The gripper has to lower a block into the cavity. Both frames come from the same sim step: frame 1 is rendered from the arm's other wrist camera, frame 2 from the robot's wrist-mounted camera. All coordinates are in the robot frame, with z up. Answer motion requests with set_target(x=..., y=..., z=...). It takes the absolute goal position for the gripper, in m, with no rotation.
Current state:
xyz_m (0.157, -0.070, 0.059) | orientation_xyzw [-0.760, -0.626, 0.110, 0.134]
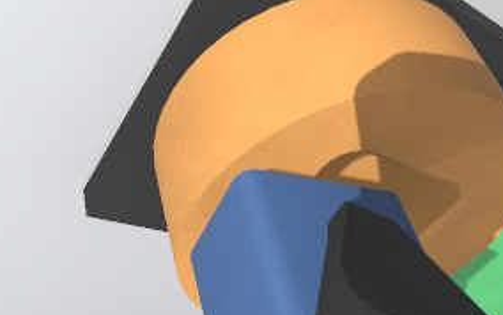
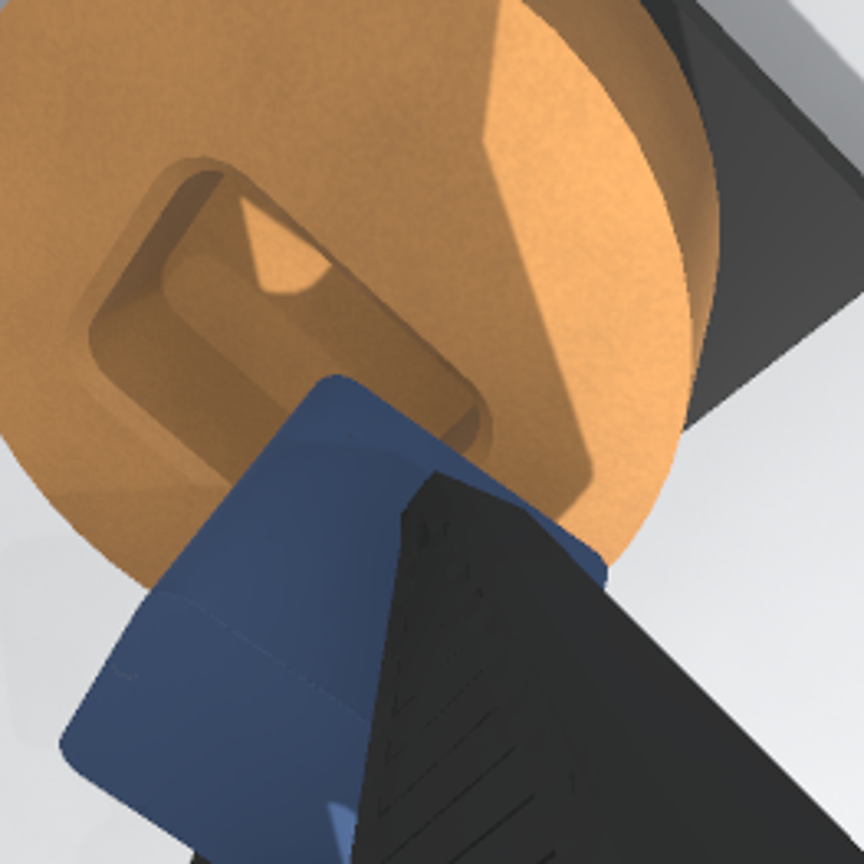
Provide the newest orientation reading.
[-0.760, -0.626, 0.110, 0.134]
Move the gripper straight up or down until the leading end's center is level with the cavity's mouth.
set_target(x=0.157, y=-0.070, z=0.053)
